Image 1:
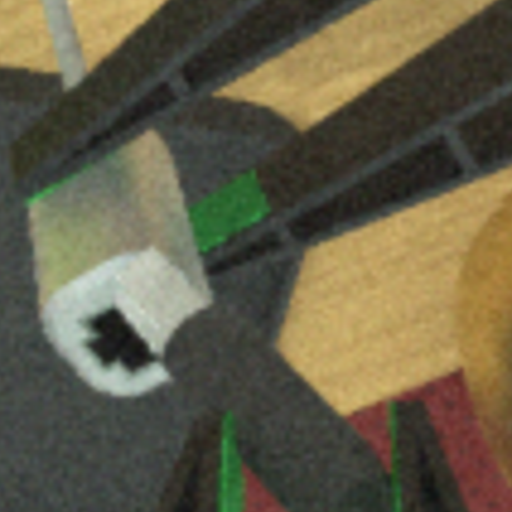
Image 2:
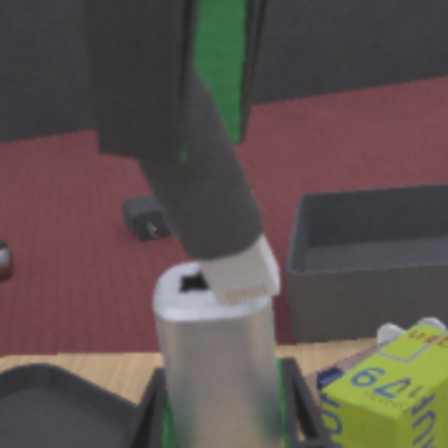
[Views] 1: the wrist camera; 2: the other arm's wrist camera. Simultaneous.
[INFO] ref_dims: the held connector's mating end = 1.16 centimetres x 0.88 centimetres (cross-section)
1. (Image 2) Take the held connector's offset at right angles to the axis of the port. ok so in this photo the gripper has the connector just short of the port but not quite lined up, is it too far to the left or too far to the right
too far to the right
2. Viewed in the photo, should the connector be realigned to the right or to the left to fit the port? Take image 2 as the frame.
Left
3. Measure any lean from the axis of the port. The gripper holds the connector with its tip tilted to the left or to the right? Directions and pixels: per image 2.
The tip is tilted to the right.
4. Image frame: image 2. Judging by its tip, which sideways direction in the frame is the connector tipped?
Right
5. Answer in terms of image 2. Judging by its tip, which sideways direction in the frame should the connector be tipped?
Left
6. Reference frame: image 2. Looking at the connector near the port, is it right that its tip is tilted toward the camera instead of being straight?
No
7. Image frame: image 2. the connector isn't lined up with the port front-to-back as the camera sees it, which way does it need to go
back, away from the camera
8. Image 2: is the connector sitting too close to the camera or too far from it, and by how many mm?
too close to the camera, 8.6 mm
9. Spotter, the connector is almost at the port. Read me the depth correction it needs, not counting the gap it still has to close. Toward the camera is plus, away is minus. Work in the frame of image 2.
-8.6 mm
